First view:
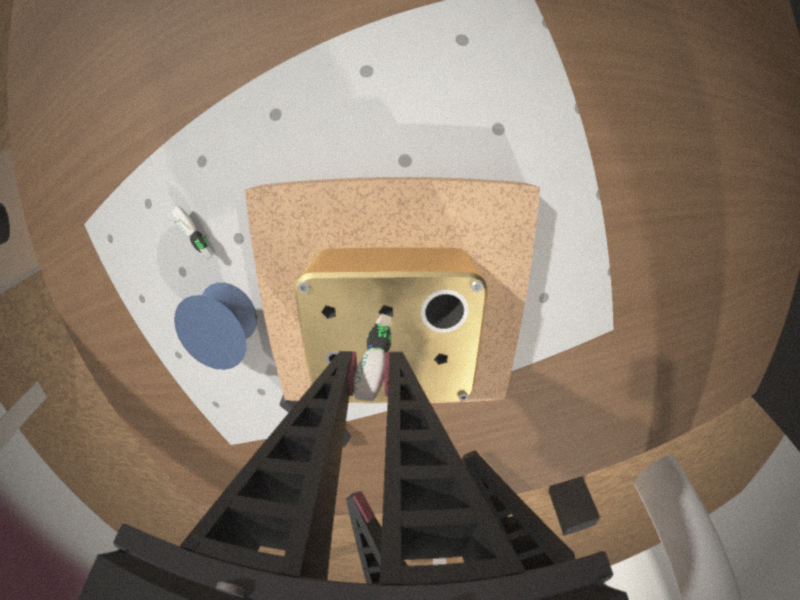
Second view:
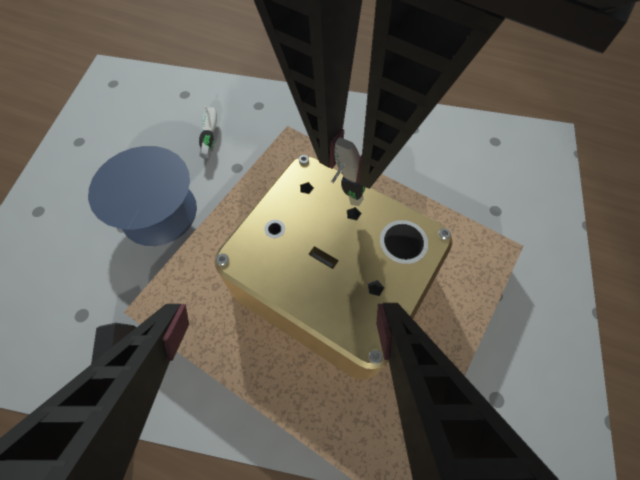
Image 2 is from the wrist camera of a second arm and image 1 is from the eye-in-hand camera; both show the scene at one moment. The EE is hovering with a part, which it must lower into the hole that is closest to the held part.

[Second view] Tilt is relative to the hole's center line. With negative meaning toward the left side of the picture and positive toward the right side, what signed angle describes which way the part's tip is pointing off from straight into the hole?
+10.2°

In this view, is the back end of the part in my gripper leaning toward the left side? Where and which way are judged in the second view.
Yes

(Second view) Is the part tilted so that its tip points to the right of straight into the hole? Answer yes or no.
yes

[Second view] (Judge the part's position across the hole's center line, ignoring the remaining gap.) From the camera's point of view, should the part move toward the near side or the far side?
Toward the near side.

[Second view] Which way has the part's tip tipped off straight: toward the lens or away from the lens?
Away from the lens, by 5.2°.

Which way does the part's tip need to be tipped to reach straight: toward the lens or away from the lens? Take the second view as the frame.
Toward the lens, by 5.2°.
